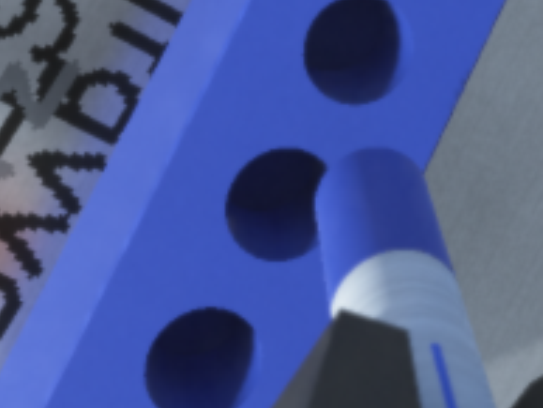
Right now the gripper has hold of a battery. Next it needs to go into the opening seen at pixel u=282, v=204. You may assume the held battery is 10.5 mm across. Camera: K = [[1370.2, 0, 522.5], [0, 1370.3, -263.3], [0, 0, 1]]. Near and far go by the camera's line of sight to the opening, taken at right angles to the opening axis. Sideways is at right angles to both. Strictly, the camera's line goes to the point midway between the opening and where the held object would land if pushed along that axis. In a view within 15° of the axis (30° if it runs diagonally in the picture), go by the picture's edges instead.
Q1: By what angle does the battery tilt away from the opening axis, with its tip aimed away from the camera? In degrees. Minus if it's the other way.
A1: -7
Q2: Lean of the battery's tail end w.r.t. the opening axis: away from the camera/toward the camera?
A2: Away
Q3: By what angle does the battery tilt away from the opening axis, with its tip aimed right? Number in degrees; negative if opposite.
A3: +9
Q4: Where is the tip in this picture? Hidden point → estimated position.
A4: [371, 197]
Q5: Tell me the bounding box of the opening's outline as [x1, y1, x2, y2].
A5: [225, 147, 339, 261]
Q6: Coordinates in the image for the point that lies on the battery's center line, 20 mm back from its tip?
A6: [399, 320]
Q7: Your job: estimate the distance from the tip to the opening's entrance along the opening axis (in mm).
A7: 10 mm
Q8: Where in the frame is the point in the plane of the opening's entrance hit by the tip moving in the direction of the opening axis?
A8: [352, 168]
